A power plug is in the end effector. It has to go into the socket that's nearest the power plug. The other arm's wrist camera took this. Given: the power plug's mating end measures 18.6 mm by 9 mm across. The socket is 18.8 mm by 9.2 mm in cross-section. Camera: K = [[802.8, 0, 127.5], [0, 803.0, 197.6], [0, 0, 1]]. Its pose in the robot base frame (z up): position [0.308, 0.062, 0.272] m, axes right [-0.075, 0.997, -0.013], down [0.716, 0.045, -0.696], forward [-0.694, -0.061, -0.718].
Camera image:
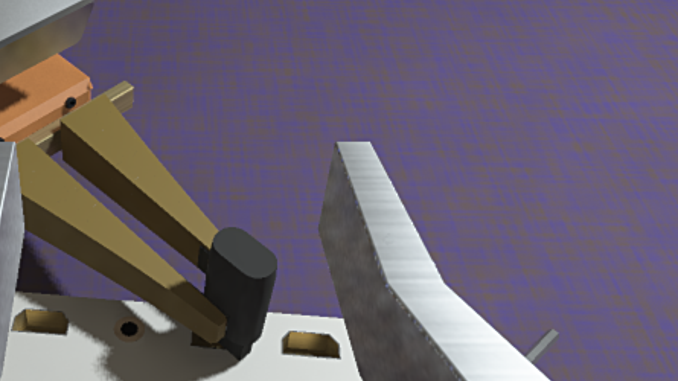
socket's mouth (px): (219, 336)
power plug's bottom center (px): (228, 336)
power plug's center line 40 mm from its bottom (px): (242, 264)
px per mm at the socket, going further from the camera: 2.4
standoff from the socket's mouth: 2.3 mm
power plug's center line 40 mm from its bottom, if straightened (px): (238, 260)
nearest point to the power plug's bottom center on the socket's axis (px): (219, 332)
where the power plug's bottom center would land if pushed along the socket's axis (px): (227, 340)

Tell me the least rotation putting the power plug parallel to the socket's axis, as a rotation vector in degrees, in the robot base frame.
[2, -2, 0]

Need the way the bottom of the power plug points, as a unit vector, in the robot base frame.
[-0.04, -0.03, -1.00]

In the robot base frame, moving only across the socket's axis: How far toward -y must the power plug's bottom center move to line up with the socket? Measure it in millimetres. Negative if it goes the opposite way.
3.0

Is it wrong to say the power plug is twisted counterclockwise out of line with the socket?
Yes

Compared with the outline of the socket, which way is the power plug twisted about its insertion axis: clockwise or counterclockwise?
It's twisted clockwise.

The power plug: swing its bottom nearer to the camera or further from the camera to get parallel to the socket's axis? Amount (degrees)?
nearer, 2°

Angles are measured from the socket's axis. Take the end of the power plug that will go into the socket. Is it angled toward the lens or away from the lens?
Away from the lens

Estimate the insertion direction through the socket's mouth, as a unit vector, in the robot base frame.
[0.00, 0.00, -1.00]

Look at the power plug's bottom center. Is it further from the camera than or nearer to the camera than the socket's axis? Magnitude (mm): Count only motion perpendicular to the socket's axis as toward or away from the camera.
nearer, 0.8 mm

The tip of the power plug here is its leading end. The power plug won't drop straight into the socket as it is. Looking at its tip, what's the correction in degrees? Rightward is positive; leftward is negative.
+2°
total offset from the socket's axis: 3.2 mm
